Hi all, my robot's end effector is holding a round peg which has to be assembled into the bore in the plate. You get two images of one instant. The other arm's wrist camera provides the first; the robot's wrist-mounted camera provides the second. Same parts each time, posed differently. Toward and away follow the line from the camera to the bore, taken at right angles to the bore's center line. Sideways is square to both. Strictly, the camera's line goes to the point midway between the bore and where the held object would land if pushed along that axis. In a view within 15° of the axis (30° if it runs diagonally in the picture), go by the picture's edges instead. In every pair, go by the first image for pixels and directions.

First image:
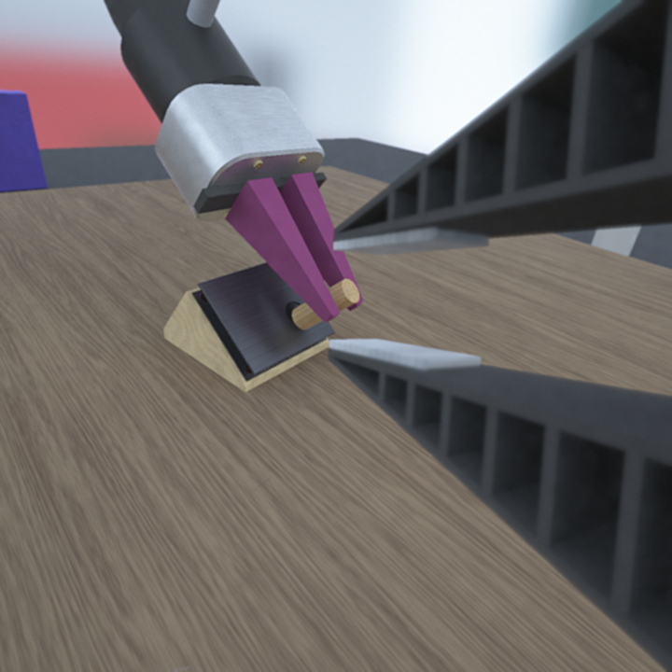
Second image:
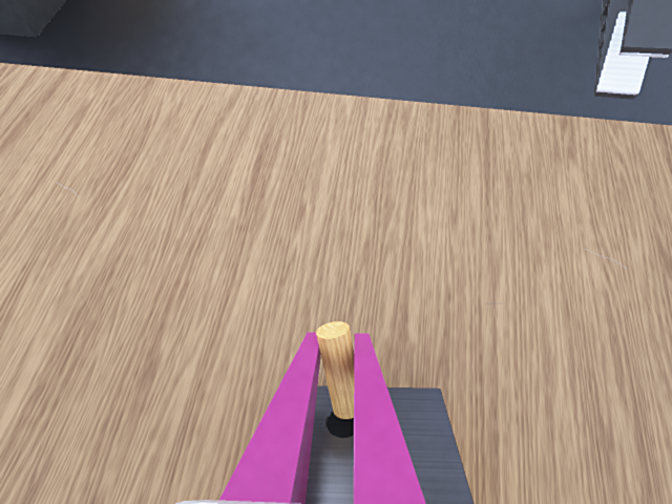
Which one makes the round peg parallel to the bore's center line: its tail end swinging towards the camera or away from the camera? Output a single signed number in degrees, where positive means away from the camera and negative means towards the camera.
-8
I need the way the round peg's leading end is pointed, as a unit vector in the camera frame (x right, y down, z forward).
[-0.72, 0.36, 0.60]

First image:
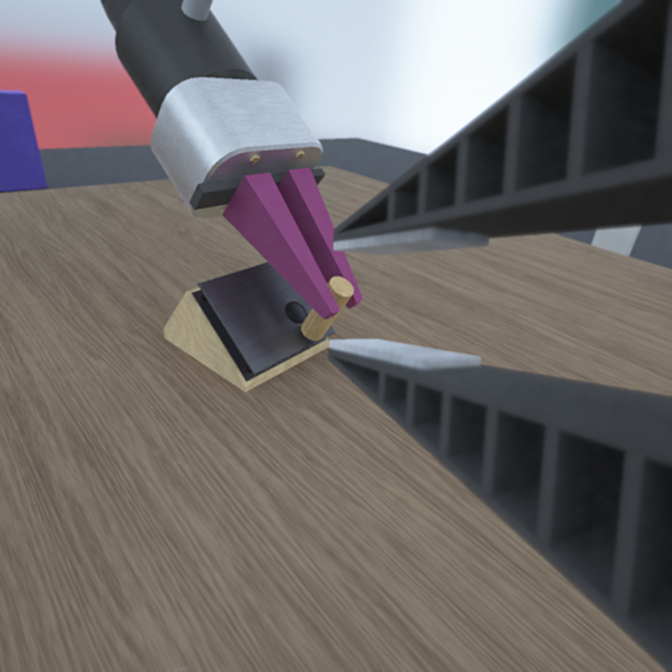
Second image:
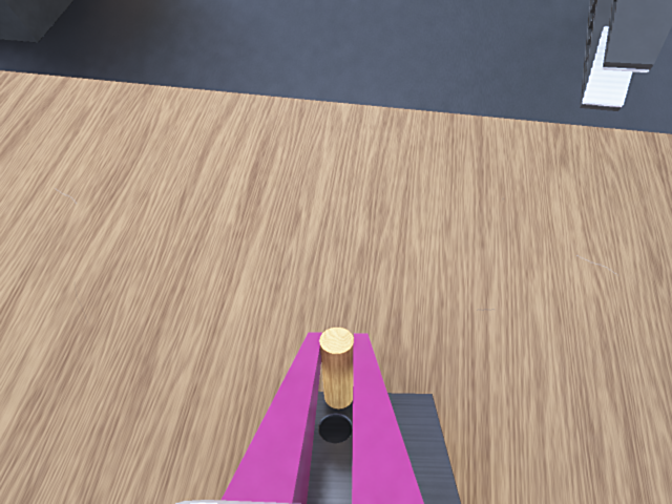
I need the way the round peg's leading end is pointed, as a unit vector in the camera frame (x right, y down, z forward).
[-0.43, 0.59, 0.68]

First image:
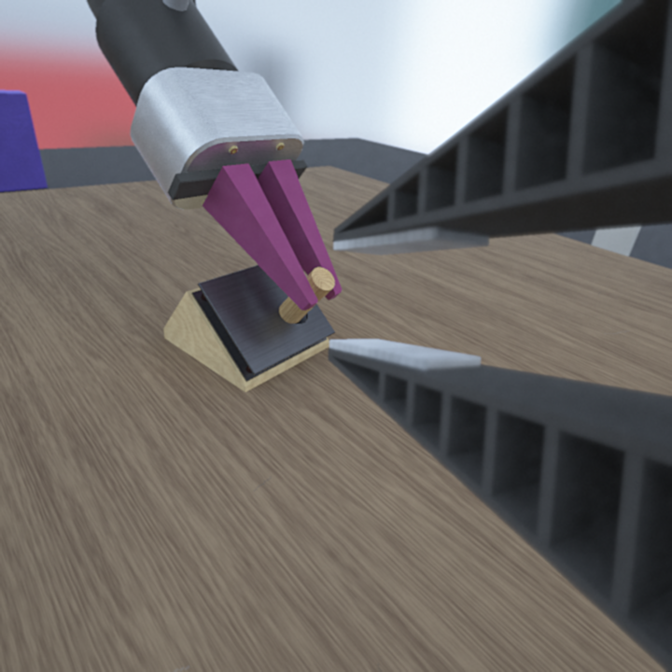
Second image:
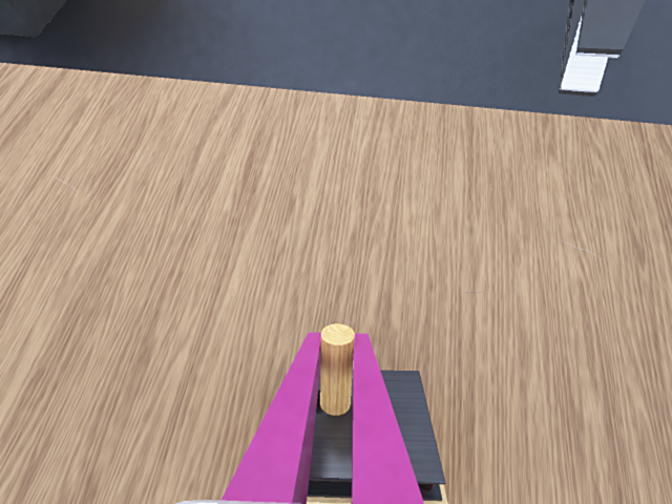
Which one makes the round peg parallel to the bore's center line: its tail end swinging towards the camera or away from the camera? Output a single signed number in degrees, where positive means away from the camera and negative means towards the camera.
+2
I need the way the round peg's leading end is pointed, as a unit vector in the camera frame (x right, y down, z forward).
[-0.52, 0.42, 0.75]

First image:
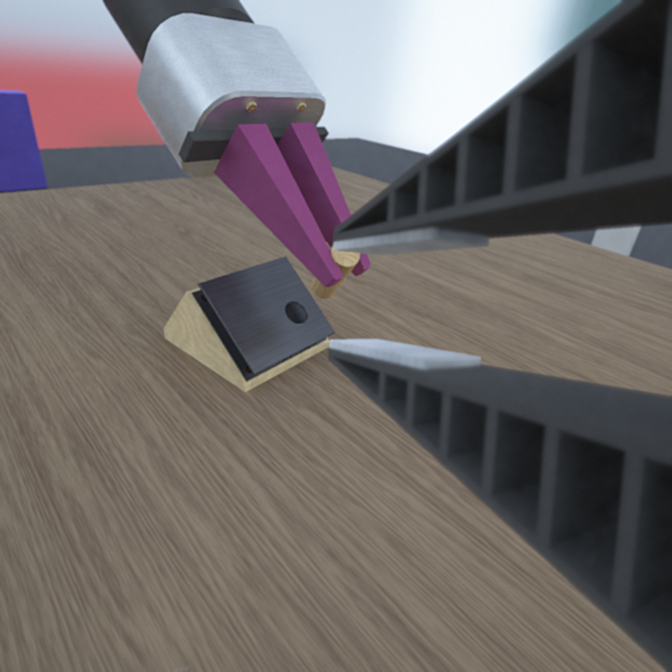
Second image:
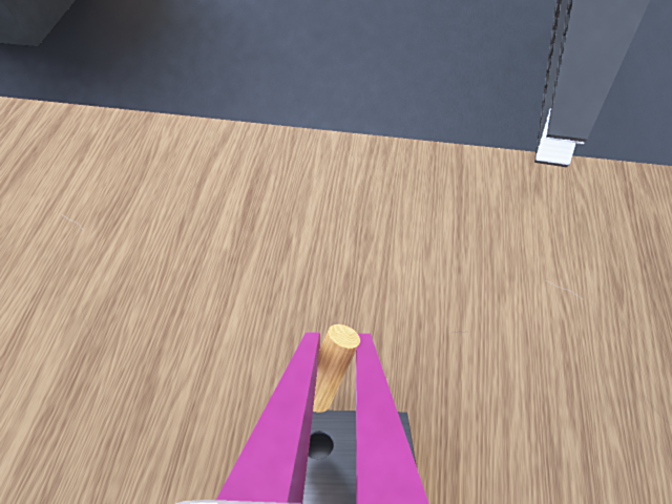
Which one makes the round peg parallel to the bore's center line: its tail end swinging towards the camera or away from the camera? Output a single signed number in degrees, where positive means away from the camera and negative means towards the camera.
+18
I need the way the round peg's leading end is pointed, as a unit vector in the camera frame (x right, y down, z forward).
[-0.29, 0.31, 0.90]
